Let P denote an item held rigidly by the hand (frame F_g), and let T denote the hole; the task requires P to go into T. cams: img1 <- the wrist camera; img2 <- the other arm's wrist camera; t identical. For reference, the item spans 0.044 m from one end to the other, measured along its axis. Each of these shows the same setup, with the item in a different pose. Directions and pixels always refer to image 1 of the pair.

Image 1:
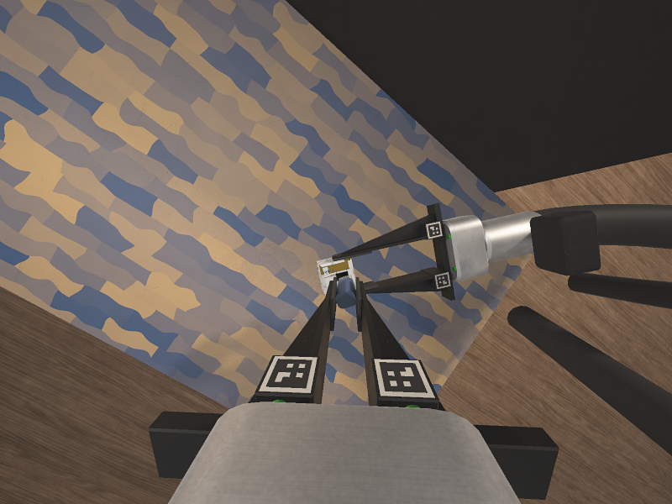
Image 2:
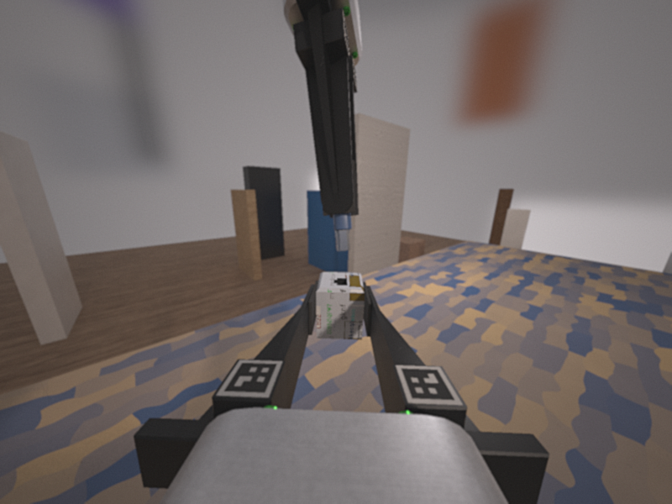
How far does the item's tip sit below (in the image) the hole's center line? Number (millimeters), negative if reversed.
-1.0

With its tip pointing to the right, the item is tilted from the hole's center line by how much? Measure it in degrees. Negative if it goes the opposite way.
13

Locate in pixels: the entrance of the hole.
(342, 276)

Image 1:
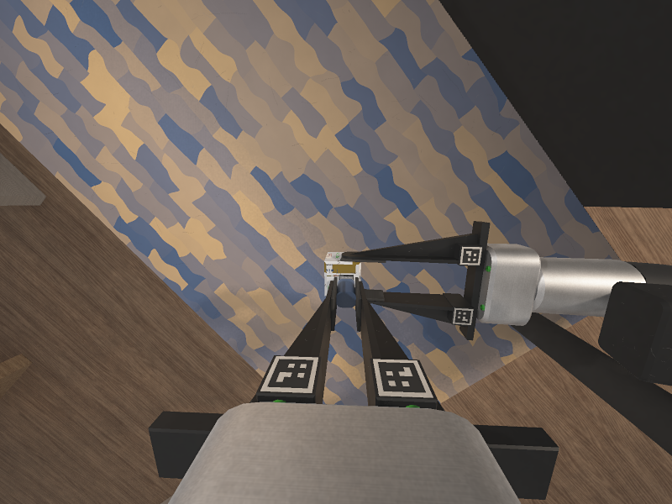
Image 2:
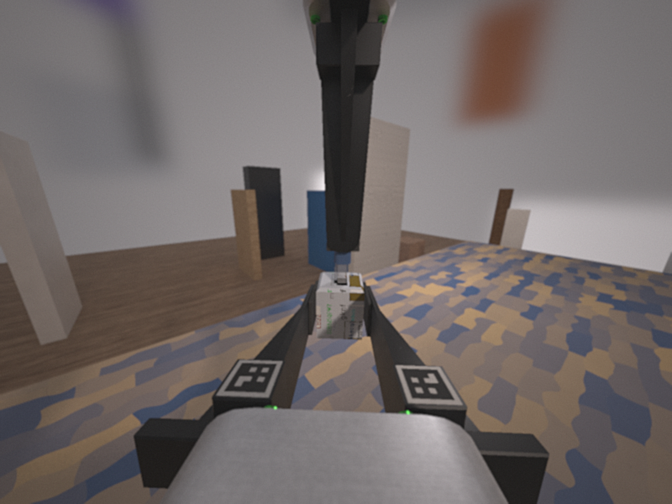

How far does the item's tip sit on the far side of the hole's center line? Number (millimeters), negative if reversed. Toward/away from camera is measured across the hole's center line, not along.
0.0

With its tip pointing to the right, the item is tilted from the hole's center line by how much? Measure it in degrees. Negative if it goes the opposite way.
0

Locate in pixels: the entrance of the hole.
(346, 279)

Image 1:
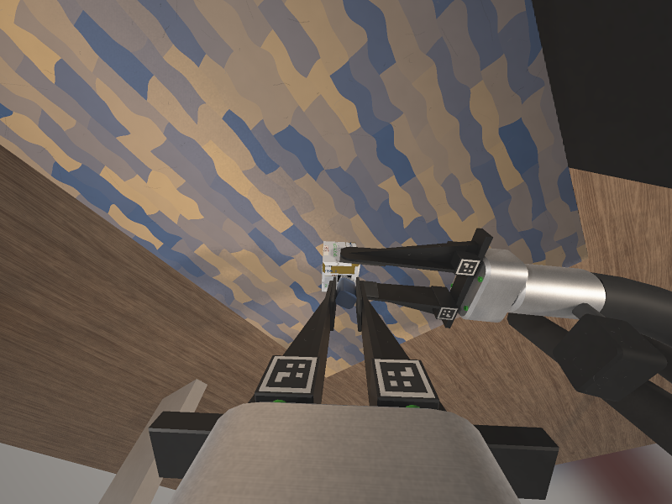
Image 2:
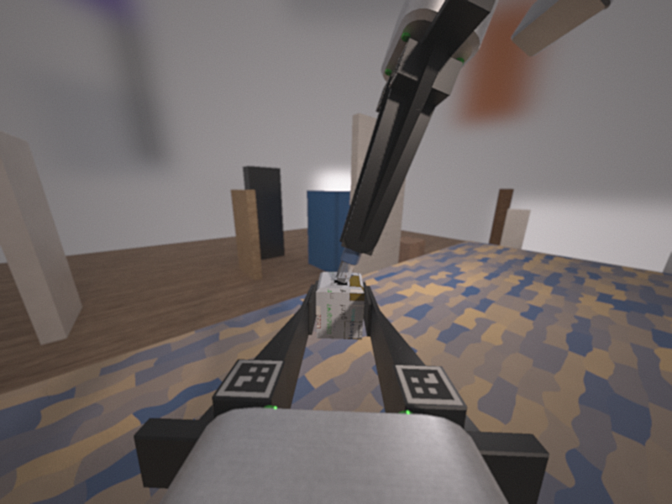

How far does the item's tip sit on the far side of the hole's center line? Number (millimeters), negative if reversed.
-0.3

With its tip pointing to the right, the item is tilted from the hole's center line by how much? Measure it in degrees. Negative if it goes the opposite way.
3

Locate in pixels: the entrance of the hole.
(344, 278)

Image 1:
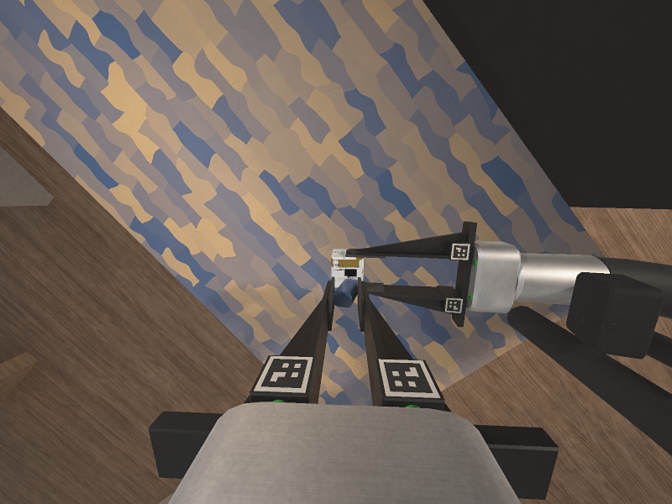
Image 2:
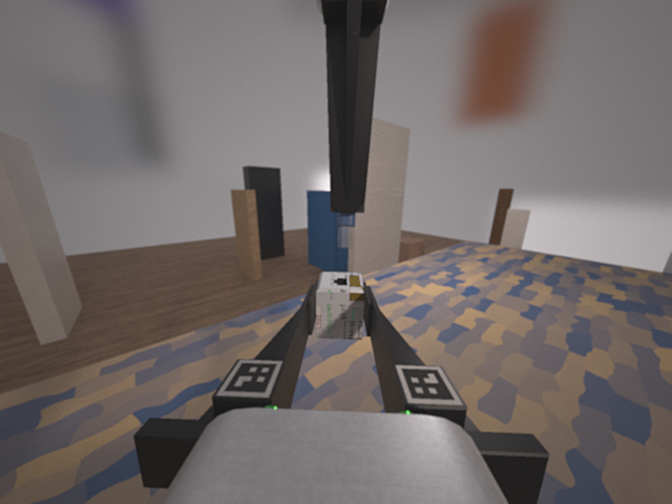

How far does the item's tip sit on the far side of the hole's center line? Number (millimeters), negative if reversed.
-1.6

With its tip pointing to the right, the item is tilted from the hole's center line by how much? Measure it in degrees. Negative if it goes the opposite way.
14

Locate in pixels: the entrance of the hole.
(350, 272)

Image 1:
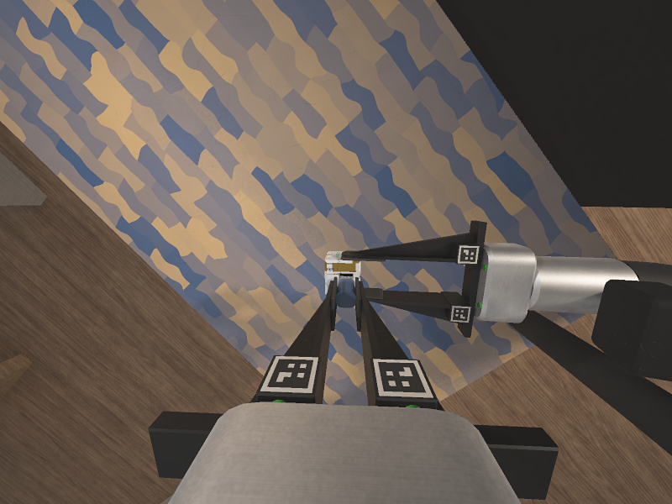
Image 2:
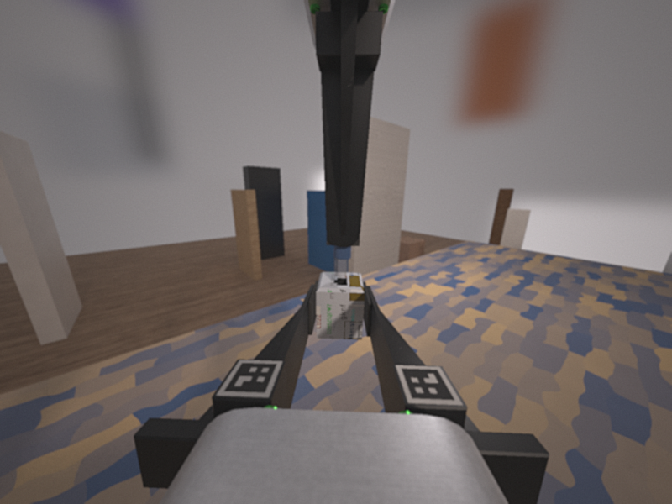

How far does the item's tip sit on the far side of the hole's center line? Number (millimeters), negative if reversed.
0.1

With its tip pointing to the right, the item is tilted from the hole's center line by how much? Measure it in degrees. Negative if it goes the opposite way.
0

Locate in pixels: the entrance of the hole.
(346, 277)

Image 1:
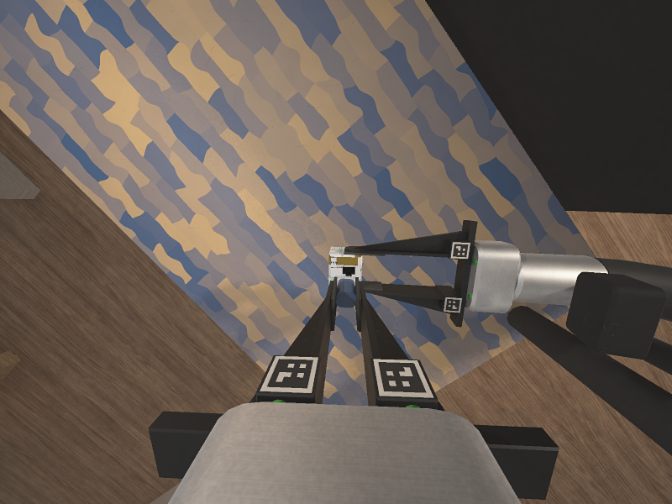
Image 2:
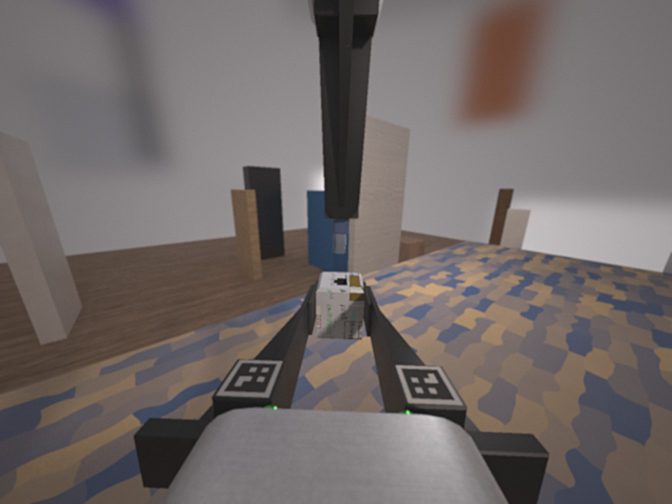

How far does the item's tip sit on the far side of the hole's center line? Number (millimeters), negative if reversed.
1.3

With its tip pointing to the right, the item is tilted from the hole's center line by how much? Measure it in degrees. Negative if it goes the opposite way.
1

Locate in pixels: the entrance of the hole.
(348, 270)
